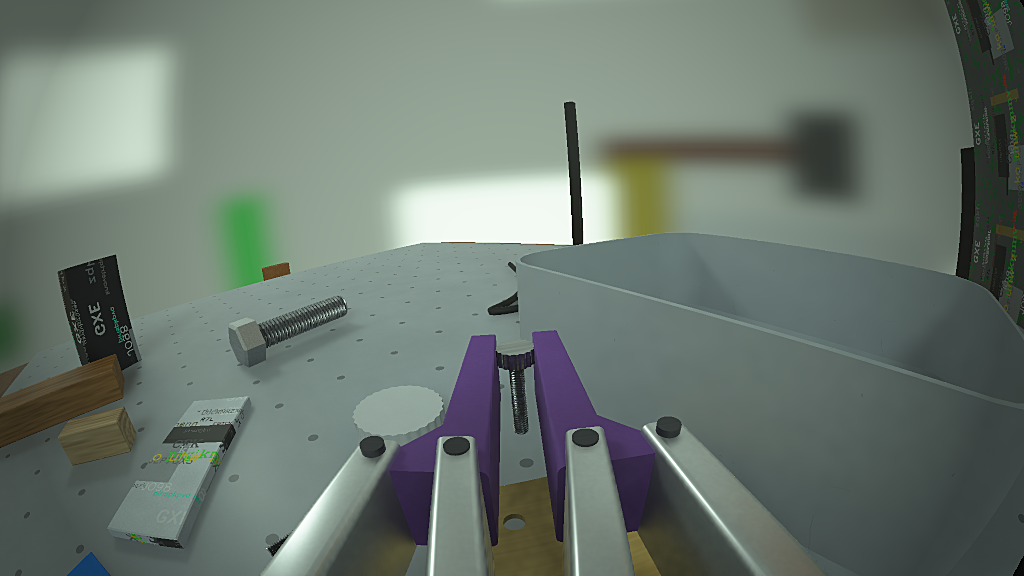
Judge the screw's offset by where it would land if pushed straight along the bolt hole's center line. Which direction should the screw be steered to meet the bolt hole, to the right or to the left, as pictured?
It should be steered to the left.
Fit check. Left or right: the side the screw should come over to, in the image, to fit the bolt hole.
Left
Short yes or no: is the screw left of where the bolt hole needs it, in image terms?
No
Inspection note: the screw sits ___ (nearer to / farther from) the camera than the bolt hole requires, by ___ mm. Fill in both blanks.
Farther from, 35 mm
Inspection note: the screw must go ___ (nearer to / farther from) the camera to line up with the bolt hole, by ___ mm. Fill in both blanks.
Nearer to, 35 mm
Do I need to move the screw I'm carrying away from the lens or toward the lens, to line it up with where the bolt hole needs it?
I need to move it toward the lens.
